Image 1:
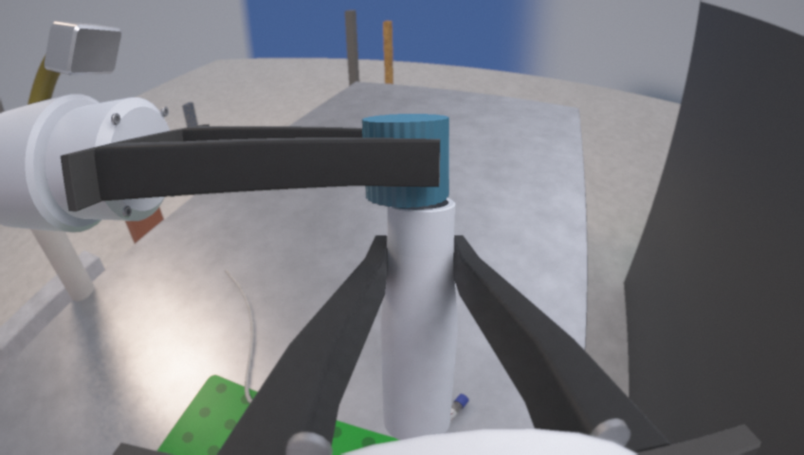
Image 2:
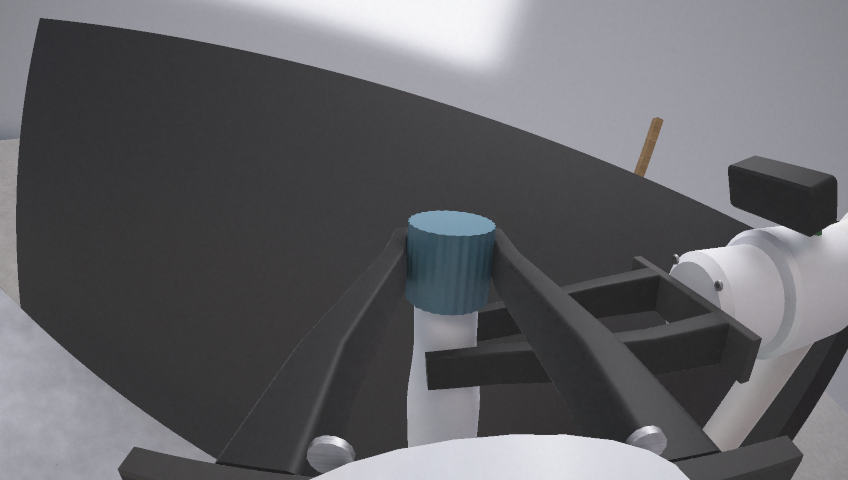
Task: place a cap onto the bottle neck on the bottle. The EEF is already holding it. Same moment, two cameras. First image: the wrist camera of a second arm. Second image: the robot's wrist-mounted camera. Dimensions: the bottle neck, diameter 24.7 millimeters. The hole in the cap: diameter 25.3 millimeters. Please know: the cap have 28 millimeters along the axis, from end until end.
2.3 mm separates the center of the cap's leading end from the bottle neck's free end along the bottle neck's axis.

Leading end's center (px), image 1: (407, 195)
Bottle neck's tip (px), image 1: (421, 201)
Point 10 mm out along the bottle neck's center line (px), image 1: (421, 174)
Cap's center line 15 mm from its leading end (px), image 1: (406, 154)
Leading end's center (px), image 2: (446, 295)
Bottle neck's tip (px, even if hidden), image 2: (446, 295)
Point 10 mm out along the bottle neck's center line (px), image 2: (446, 271)
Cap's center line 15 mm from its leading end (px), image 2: (449, 257)
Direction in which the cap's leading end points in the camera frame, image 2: [-0.05, 0.95, 0.32]
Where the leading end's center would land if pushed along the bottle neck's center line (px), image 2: (446, 301)
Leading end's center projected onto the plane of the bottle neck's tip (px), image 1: (407, 201)
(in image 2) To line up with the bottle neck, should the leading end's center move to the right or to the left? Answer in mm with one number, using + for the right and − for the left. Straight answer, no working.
-0.1
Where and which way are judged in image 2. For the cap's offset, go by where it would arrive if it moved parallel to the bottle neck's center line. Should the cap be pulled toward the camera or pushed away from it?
pushed
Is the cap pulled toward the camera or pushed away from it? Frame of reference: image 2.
pulled
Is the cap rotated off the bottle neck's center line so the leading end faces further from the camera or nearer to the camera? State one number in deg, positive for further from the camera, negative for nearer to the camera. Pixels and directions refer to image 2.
1
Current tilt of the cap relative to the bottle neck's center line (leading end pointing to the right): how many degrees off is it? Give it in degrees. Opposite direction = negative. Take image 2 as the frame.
-3
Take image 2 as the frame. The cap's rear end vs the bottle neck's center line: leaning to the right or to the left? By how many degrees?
Right, 3°
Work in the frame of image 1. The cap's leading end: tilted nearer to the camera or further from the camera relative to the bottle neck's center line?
Further
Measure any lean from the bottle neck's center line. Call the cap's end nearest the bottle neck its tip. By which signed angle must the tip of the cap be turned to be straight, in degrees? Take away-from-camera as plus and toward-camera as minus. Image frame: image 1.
-3°
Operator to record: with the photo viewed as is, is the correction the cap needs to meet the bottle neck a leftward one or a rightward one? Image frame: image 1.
Rightward
